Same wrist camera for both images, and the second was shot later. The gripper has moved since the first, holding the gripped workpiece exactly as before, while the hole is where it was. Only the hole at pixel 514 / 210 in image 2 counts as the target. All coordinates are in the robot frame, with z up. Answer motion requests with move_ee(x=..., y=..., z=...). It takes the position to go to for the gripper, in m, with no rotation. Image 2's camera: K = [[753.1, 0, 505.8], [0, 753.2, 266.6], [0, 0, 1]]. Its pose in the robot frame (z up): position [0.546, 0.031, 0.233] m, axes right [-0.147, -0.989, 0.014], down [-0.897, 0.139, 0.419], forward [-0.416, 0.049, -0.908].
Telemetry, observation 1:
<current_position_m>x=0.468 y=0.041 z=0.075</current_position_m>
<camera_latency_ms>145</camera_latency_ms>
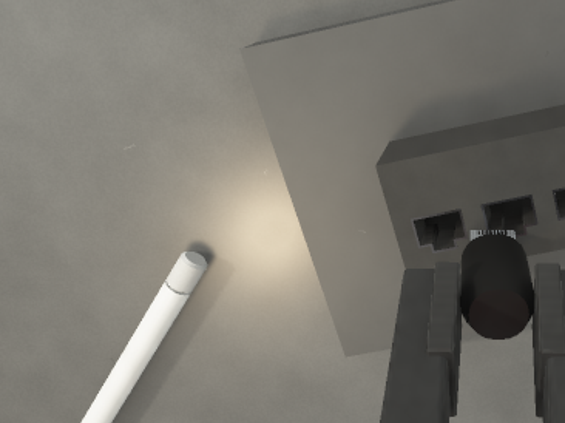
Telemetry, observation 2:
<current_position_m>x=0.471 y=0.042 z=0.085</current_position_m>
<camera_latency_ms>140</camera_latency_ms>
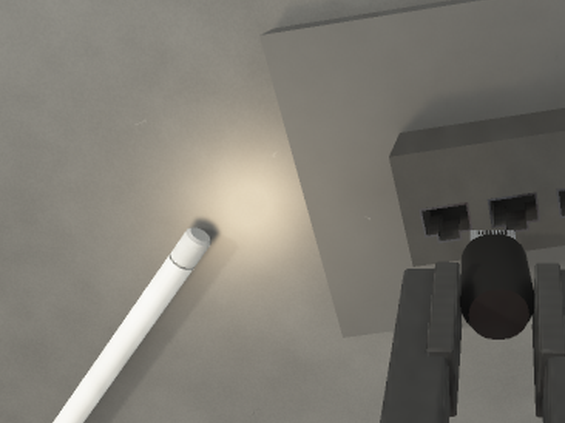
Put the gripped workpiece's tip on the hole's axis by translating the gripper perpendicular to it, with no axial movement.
move_ee(x=0.475, y=0.035, z=0.085)
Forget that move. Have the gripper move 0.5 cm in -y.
move_ee(x=0.471, y=0.037, z=0.085)
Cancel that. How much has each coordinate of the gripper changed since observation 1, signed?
x=0.003 y=0.001 z=0.010
